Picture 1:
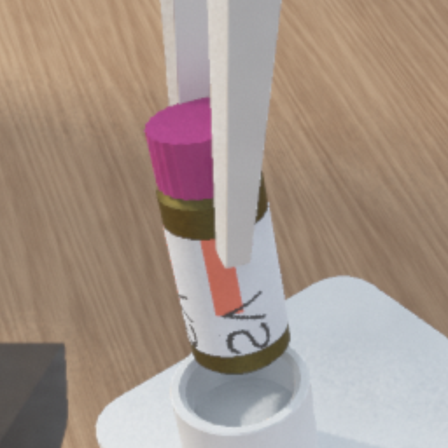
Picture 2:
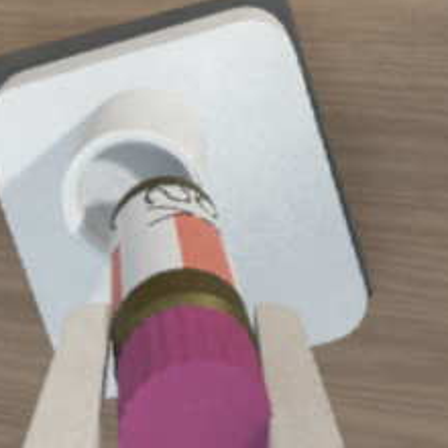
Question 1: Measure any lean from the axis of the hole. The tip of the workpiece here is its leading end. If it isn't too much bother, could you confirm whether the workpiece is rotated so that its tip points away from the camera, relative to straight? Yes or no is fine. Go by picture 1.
No
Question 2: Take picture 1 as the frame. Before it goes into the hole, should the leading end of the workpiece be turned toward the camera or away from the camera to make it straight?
away
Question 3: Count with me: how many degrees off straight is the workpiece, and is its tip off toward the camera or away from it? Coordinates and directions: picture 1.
7.7 degrees, toward the camera.
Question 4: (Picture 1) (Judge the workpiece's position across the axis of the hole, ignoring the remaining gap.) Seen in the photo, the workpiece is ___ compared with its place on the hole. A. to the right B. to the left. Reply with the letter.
A
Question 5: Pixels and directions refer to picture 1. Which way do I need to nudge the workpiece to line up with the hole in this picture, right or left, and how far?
Left, 2 mm
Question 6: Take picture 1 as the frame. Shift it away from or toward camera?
Toward
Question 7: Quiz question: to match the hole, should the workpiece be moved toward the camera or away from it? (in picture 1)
Toward it
